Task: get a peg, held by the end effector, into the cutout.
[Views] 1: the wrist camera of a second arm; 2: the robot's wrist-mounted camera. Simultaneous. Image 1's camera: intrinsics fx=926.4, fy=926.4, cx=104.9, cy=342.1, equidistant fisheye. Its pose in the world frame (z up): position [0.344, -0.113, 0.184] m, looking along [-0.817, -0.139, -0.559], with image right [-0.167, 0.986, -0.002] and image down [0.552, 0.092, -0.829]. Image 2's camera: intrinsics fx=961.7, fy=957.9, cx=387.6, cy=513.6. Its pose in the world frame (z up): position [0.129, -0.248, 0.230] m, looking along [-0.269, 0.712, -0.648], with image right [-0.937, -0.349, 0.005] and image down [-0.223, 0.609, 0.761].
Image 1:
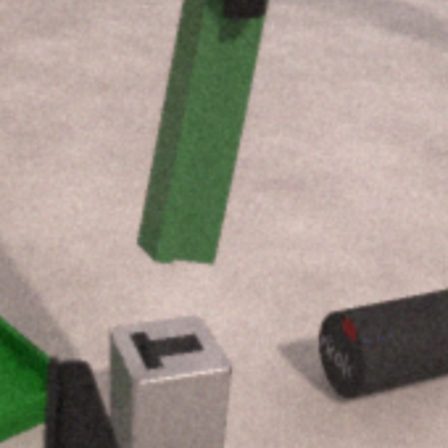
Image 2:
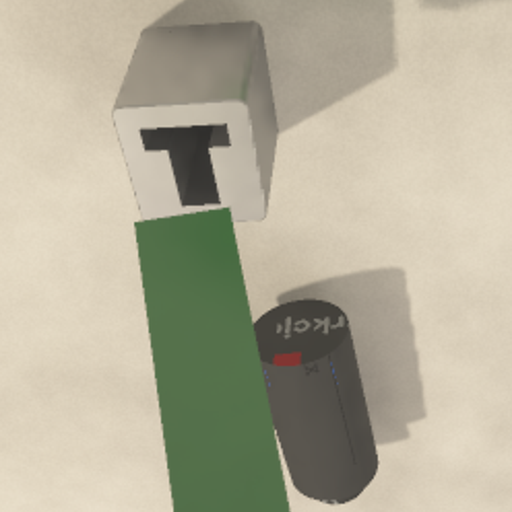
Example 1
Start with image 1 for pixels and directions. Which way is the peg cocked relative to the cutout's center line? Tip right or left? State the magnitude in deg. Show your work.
Tip at [177, 256]
50 mm back along its center line: [214, 72]
If it were straight, that would be at [184, 78]
The difference has a component of 30.9 px right
At about 3.98 px/mm, that's 30.9 / 3.98 = 7.8 mm
Its tail end leans asin(7.8 / 50) = 9° that way, so its tip points left
Answer: left, 9 degrees
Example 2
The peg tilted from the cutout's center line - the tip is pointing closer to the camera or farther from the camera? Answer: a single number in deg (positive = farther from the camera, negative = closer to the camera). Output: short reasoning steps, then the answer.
If it were straight, the peg would be seen about 61° from end-on
It's seen about 77° from end-on
Its tail end leans 77 - 61 = 16° farther from the camera, so its tip points closer to the camera
Answer: -16
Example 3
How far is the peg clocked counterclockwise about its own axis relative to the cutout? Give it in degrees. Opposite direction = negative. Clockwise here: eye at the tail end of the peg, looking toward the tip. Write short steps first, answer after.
Across its tip, its midline runs from [145, 252] to [209, 260]
Matched to the cutout, that would run from [145, 253] to [208, 260]
So it's rolled about 2° clockwise
Answer: -2
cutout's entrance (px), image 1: [169, 346]
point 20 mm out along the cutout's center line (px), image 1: [171, 285]
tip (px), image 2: [190, 248]
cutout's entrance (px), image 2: [192, 167]
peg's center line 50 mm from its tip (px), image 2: [226, 458]
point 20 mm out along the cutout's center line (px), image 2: [179, 219]
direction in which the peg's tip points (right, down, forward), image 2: [-0.22, -0.87, 0.45]
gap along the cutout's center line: 27.1 mm
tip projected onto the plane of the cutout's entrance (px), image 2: [206, 176]
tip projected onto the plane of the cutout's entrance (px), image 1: [173, 340]
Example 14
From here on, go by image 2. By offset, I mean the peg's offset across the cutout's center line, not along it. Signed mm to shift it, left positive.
3.3 mm
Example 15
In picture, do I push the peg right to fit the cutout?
No
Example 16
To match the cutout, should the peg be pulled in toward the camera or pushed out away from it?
Pulled in
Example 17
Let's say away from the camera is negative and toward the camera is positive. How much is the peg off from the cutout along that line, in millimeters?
-1.0 mm
